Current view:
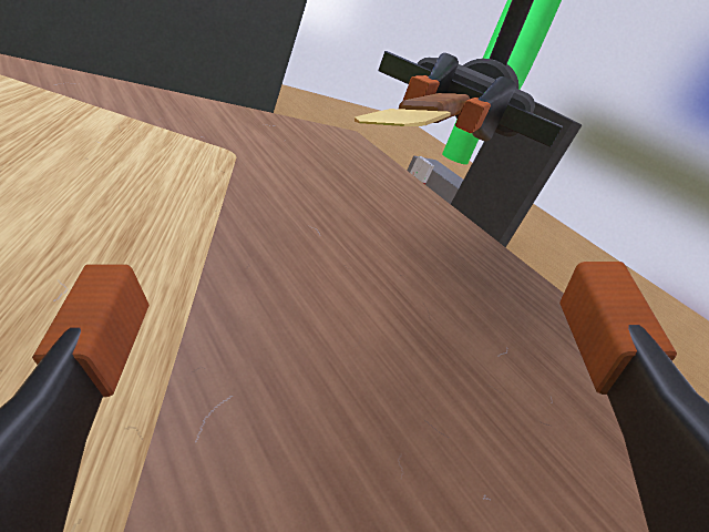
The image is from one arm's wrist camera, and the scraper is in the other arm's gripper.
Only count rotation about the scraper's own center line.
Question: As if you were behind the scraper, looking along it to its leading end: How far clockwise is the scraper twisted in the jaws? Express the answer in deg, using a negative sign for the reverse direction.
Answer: 20

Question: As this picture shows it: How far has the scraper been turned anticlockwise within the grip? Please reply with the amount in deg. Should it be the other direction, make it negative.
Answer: 20

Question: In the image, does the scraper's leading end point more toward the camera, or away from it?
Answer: Toward
